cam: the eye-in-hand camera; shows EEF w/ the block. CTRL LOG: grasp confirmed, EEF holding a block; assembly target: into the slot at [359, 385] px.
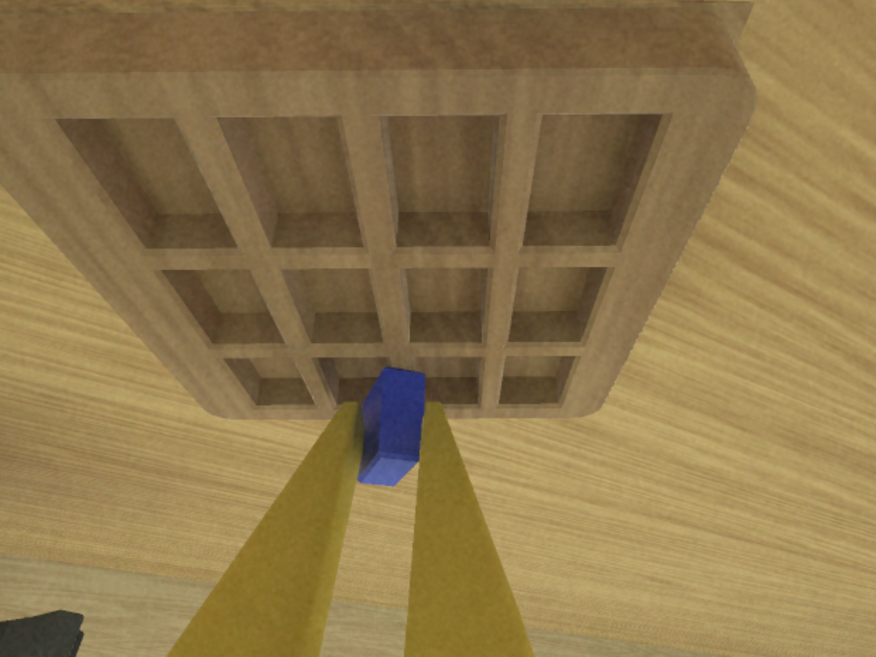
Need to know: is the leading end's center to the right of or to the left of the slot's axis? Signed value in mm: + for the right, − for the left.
8

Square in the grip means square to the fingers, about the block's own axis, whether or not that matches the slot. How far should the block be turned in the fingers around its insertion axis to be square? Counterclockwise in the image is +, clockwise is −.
21.0°

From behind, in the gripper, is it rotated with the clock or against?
with

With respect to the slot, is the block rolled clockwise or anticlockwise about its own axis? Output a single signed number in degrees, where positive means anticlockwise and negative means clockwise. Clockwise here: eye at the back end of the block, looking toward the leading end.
-21.0

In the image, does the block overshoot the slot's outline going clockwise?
Yes.

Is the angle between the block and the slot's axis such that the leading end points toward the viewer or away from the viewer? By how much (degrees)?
0.0 deg
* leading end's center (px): [392, 386]
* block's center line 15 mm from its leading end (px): [389, 443]
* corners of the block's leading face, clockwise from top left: [387, 366], [420, 372], [397, 403], [367, 399]
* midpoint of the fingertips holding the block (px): [393, 421]
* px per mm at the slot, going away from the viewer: 1.8
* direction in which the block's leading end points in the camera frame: [0.00, -0.84, 0.54]

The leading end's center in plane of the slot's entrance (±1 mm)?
yes
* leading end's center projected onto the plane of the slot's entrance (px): [392, 385]
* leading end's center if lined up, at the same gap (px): [359, 386]
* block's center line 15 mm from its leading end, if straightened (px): [389, 443]
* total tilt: 0.0 deg
